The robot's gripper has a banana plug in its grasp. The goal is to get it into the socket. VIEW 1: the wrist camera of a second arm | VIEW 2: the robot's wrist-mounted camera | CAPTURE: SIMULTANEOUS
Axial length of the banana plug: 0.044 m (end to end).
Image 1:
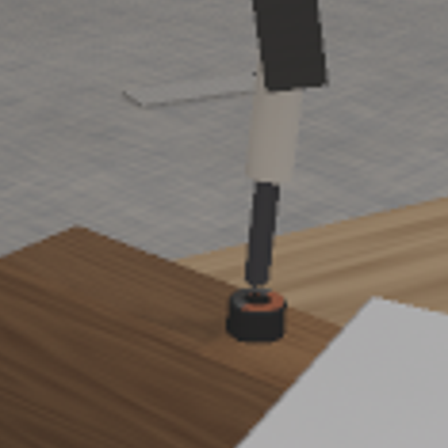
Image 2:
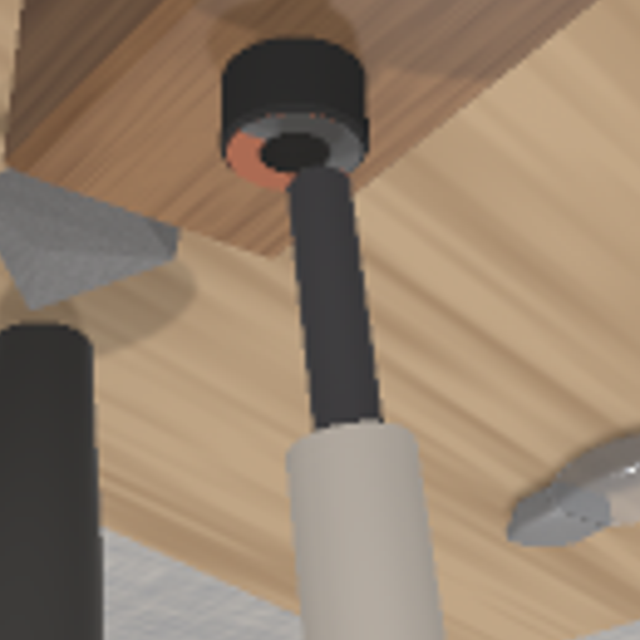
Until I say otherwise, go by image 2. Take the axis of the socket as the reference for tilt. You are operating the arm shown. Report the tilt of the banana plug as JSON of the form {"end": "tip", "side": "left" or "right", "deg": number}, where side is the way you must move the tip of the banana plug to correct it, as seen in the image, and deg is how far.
{"end": "tip", "side": "right", "deg": 5}
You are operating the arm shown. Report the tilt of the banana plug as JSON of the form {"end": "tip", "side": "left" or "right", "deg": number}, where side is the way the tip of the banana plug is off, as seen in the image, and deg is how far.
{"end": "tip", "side": "left", "deg": 5}
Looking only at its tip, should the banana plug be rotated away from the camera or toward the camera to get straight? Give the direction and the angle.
Away from the camera, 3°
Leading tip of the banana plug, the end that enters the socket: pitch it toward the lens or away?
Away
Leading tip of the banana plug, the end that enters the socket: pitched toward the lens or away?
Toward the lens
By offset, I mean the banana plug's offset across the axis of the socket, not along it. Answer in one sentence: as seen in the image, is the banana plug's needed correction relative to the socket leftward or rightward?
Its needed correction is leftward.
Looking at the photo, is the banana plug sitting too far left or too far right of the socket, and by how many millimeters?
Too far right, 1.4 mm
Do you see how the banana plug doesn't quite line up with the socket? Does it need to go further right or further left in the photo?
It needs to go further left.
